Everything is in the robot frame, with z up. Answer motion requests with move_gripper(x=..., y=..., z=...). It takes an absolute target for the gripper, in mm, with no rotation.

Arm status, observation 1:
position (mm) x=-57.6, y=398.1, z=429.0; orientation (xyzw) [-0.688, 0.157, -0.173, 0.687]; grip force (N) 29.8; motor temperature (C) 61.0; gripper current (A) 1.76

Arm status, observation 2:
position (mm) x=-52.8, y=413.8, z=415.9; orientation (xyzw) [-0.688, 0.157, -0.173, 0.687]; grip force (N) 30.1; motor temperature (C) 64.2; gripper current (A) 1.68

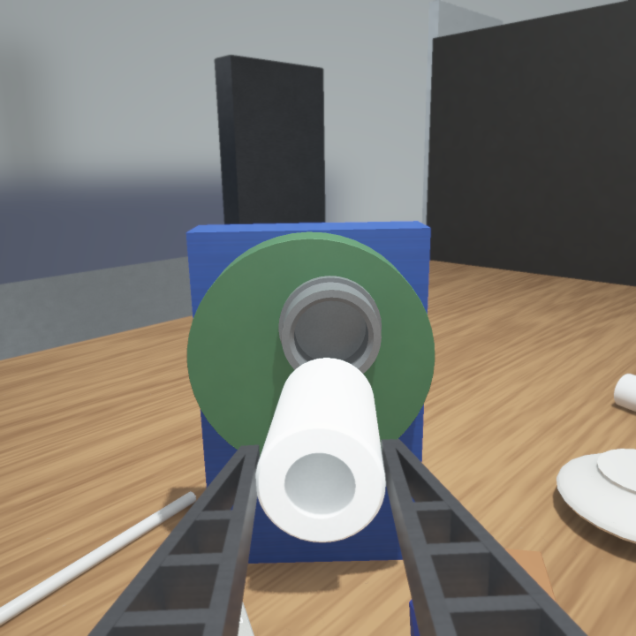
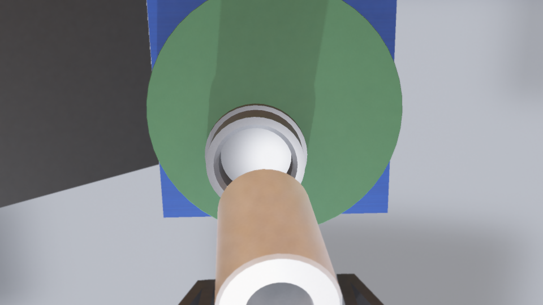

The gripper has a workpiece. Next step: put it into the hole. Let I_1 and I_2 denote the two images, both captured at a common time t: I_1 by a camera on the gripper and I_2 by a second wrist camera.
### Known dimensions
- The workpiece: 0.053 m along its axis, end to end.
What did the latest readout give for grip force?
30.1 N
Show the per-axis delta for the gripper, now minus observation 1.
x=4.8, y=15.7, z=-13.1
